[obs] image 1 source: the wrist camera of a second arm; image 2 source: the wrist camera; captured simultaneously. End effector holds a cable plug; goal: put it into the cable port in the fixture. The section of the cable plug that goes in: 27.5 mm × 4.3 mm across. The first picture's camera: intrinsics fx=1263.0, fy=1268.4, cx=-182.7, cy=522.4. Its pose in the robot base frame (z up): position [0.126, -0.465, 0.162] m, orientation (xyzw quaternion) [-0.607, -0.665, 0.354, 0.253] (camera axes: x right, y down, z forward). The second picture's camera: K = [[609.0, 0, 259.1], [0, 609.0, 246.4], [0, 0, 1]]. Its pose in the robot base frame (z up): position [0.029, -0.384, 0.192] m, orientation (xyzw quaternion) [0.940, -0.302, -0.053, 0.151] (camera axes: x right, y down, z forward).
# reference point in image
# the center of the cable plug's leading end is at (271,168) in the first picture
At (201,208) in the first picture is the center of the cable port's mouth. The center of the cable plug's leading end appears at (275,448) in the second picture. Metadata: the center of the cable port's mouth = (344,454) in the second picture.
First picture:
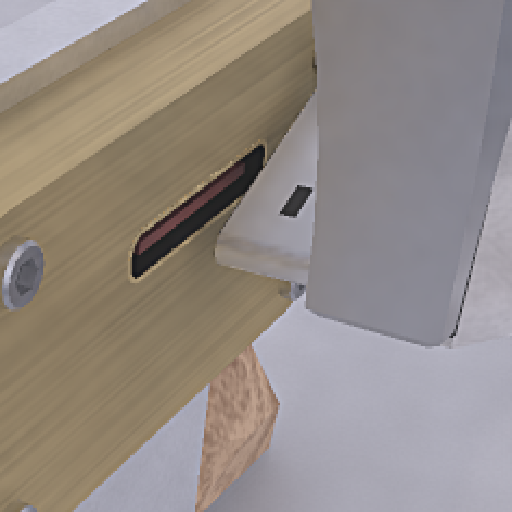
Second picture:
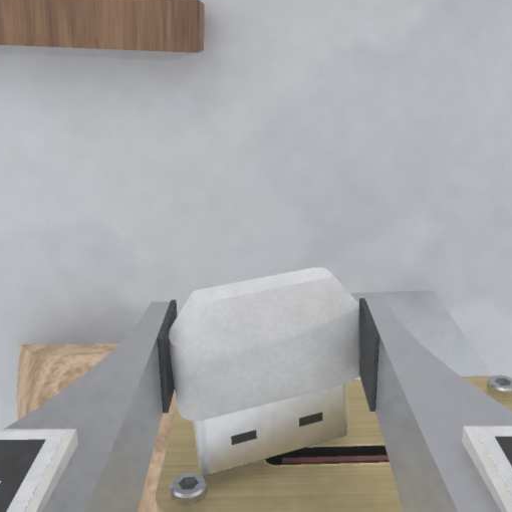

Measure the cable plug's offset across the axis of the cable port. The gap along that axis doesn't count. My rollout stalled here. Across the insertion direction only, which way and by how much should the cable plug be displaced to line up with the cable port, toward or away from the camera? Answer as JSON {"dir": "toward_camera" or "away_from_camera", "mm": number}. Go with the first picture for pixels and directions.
{"dir": "toward_camera", "mm": 10.7}

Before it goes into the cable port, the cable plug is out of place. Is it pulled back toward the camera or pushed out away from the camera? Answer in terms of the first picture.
Pushed out

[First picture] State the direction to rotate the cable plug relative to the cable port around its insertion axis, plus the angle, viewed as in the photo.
clockwise, 19°

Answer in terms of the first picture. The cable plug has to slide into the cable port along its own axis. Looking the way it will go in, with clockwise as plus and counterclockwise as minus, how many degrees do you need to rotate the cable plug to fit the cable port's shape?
+19°

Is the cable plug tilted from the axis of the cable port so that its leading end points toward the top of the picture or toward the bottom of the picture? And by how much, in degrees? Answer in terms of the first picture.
1° down

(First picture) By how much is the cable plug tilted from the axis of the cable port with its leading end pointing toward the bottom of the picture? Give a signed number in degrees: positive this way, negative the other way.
1

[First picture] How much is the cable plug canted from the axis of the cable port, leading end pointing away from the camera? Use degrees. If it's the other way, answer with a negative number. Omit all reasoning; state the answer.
-2

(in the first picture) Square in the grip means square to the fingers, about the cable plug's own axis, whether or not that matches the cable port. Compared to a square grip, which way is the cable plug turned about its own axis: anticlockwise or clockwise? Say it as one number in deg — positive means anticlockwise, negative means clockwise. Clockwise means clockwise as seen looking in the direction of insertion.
19

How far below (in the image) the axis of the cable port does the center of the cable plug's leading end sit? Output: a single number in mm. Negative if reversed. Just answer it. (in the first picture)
-5.5

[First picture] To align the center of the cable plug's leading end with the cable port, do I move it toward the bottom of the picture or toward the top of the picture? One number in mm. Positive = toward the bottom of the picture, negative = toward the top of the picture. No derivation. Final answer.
5.5

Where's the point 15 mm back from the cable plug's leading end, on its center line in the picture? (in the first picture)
(414,196)

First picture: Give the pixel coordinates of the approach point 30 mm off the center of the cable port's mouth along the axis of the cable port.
(505,281)

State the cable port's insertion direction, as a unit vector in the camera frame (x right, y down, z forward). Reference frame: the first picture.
[-0.75, -0.36, 0.56]

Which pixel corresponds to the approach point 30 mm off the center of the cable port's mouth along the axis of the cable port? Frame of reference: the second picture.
(345,297)

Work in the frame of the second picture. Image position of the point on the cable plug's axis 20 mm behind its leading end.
(267,345)

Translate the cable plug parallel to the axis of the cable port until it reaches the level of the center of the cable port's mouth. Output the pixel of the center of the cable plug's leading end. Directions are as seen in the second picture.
(276,457)

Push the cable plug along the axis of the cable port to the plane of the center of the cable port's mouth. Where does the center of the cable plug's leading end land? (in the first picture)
(255,164)

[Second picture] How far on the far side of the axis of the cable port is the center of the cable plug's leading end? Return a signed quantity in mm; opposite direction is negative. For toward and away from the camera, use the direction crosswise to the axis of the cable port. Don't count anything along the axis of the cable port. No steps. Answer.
-0.9

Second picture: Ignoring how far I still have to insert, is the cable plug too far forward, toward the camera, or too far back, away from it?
It's too far forward.
